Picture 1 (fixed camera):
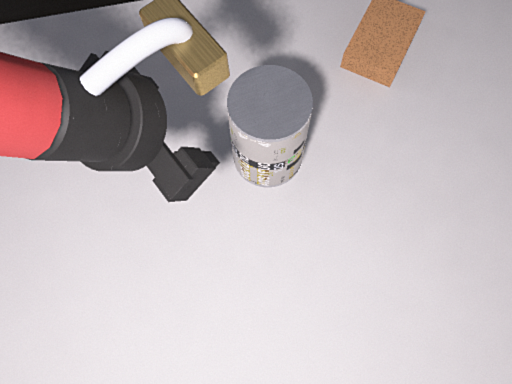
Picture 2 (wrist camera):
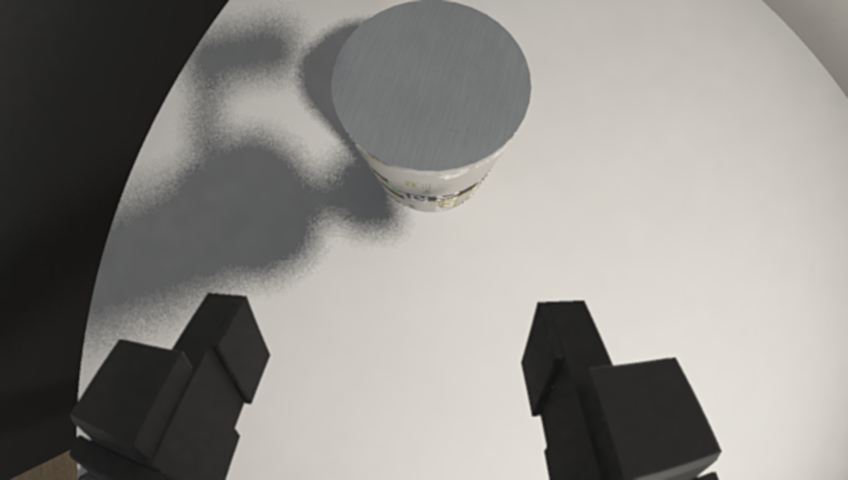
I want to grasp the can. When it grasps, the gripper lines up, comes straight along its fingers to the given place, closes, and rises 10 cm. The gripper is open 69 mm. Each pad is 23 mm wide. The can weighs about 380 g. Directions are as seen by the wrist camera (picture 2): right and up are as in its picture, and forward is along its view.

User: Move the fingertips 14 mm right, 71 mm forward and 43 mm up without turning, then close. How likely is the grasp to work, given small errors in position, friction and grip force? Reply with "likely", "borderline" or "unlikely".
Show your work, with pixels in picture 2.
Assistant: Open fingertips: (358, 194) and (513, 196)
Their height above the table: 72 mm
Way in: clear.
The fingers overlap it by 14 mm from their tips.
They only catch its edge, so the first finger pushes it aside.
Answer: unlikely

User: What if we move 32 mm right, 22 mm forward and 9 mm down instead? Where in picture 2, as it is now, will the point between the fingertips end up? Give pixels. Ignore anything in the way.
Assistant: (499, 344)

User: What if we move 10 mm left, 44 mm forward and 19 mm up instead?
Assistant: (373, 250)

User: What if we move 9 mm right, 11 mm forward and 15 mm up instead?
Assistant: (426, 271)
